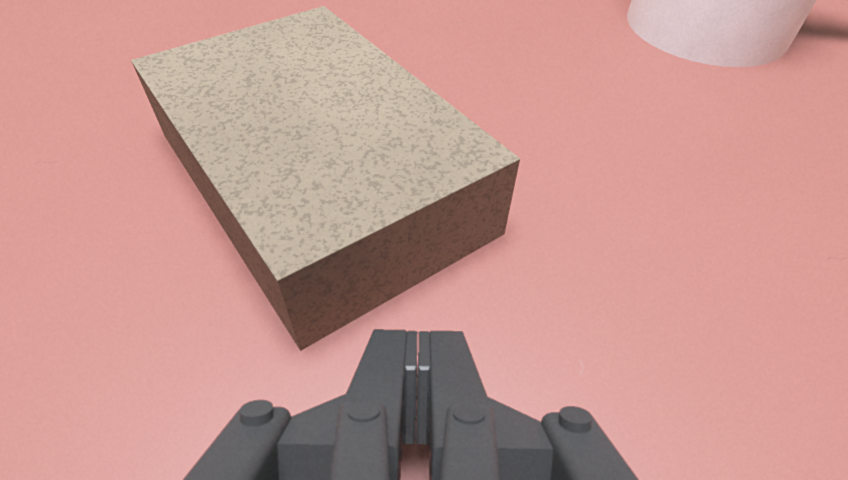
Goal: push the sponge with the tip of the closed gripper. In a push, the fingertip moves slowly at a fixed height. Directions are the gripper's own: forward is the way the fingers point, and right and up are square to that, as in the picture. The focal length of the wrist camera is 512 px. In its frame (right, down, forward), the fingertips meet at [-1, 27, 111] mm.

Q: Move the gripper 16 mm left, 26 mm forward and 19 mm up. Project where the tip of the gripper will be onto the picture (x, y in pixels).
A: [358, 249]

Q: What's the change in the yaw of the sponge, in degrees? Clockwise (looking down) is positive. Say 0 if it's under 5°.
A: 0

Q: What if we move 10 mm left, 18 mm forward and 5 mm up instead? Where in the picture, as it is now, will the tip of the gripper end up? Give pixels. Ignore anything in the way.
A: [378, 311]
